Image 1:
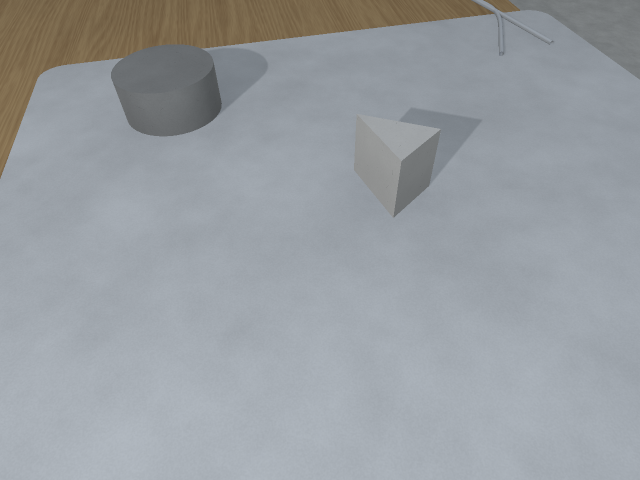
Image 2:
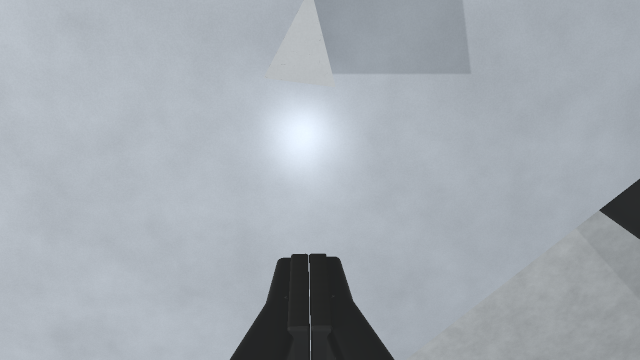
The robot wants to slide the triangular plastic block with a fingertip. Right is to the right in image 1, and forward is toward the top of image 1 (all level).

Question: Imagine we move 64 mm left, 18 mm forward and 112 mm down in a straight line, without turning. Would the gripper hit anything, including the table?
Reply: Yes
